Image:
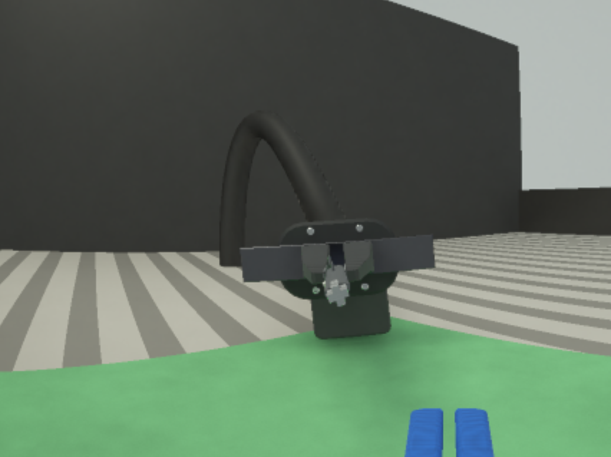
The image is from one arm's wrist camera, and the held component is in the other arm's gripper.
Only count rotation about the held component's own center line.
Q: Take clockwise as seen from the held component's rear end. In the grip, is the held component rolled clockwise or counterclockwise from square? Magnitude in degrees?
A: clockwise, 16°
